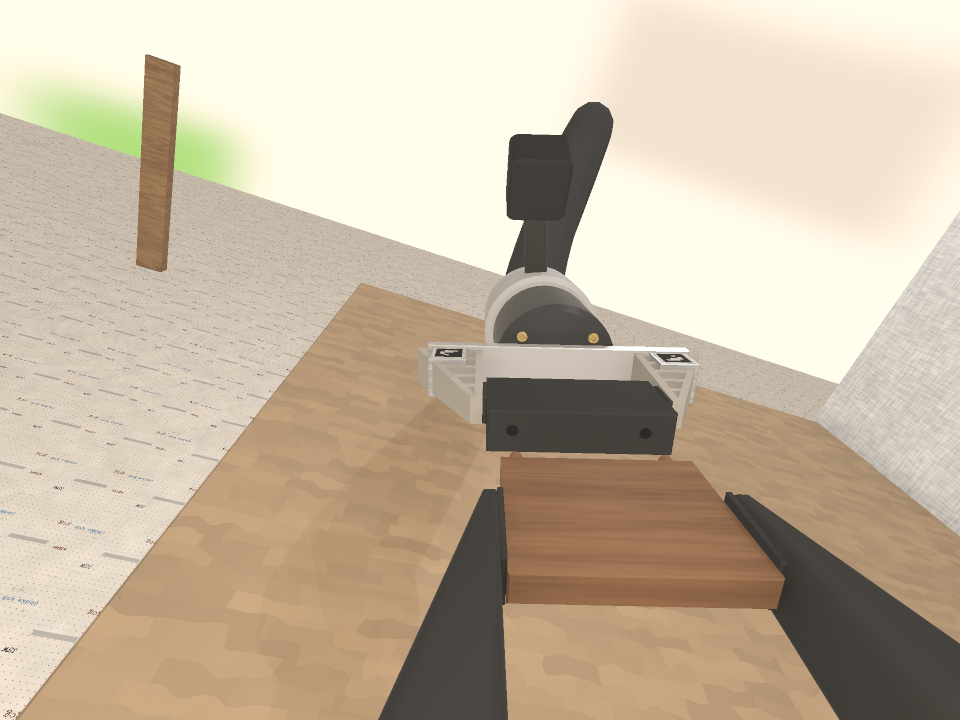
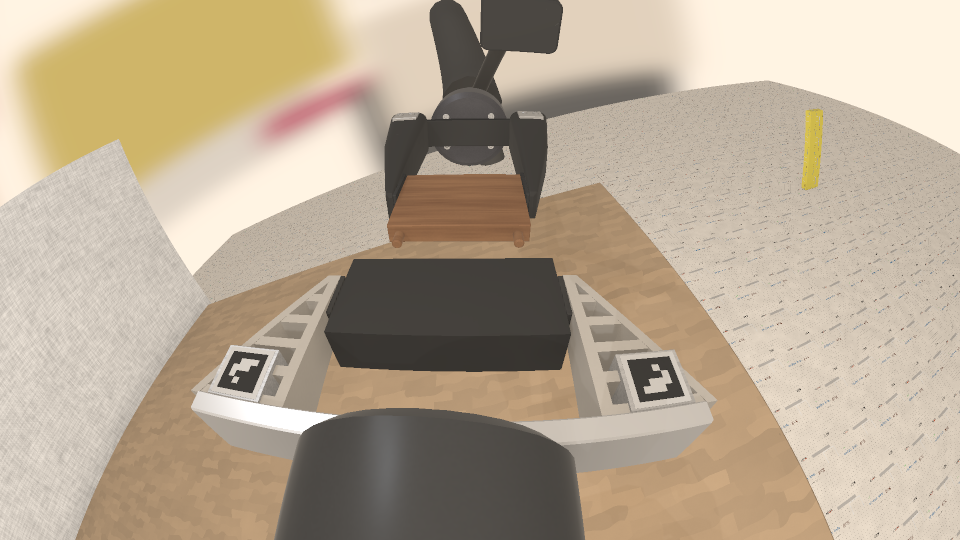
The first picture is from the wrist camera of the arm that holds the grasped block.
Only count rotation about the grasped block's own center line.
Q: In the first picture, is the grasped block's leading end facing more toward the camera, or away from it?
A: Away
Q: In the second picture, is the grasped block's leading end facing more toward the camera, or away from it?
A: Toward
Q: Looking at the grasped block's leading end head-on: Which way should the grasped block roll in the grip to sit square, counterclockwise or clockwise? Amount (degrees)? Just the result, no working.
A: 0°
